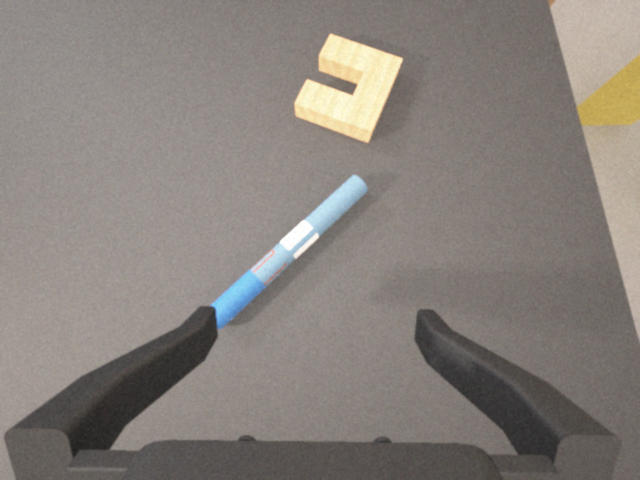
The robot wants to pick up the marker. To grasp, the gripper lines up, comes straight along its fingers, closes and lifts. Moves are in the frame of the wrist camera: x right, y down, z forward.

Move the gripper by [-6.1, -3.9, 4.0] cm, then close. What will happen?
The fingers miss it, and close on air.
